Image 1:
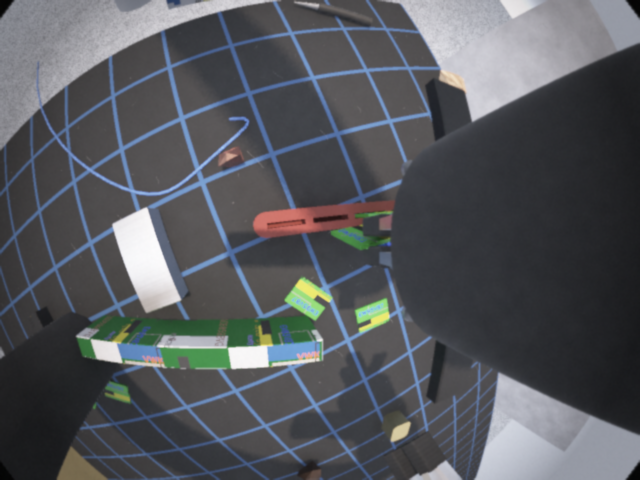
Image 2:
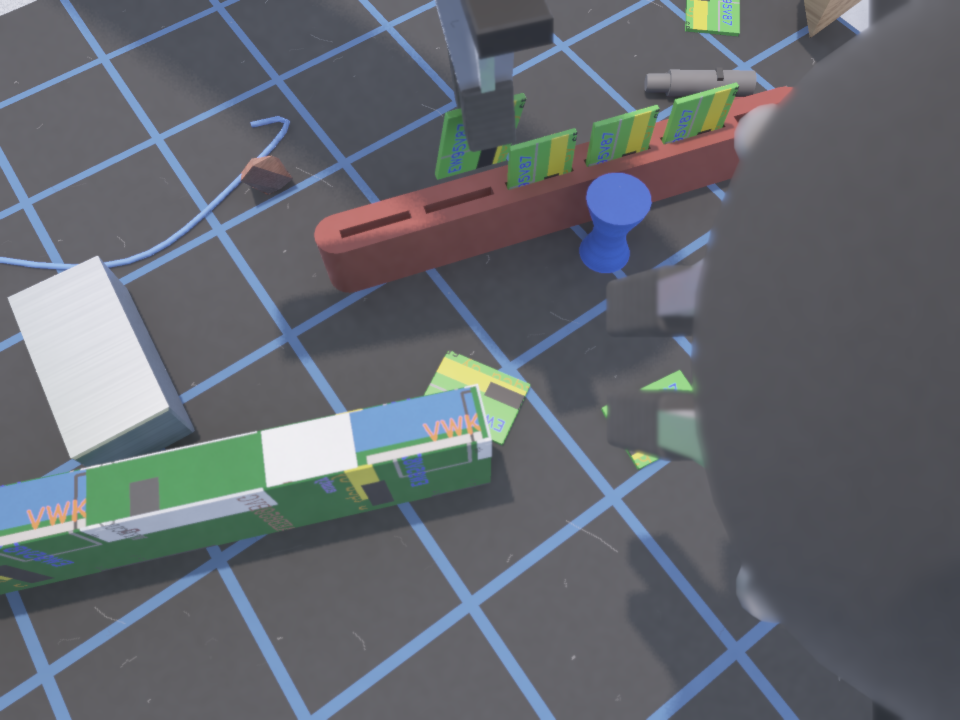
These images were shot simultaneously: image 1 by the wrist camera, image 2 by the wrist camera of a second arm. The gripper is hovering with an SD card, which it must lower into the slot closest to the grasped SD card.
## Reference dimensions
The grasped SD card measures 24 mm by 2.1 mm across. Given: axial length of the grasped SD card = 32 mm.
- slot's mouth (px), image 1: [331, 218]
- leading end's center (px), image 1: [348, 229]
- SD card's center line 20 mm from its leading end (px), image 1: [367, 236]
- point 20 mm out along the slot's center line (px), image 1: [341, 218]
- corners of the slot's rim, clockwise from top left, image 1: [312, 217], [347, 214], [348, 219], [313, 223]
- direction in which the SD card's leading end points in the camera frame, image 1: [-0.39, -0.25, 0.89]
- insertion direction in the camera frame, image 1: [-0.28, -0.08, 0.96]
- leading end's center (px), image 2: [470, 167]
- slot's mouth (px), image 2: [458, 200]
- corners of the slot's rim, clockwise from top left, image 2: [423, 206], [491, 186], [494, 194], [426, 213]
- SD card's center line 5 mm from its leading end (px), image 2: [472, 159]
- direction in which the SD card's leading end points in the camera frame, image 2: [-0.15, 0.29, 0.94]
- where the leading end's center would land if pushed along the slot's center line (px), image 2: [471, 212]
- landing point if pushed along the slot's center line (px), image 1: [335, 227]

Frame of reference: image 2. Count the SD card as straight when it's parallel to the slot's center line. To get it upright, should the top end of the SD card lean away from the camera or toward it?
away

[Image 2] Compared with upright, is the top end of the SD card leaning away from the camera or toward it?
toward

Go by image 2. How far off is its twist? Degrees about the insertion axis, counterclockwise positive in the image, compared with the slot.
+3

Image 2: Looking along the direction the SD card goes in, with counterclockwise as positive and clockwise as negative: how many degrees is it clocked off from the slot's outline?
3°

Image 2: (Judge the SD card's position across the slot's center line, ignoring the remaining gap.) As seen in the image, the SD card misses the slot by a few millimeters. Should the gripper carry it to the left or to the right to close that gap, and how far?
To the left, 4 mm

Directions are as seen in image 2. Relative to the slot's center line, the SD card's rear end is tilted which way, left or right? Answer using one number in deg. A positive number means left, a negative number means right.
-9

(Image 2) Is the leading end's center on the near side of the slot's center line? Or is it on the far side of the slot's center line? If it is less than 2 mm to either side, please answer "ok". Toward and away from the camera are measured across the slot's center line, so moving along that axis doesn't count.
near side

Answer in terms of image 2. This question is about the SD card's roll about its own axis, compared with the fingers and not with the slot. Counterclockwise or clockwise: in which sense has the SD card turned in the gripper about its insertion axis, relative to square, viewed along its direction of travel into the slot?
Counterclockwise

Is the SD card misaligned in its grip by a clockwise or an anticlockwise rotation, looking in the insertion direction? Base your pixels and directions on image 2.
Anticlockwise

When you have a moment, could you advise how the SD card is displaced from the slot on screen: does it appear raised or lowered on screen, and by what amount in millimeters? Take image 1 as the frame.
Lowered, 6 mm

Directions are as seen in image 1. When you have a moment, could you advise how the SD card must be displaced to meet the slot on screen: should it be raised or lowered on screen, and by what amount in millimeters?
Raised, 6 mm
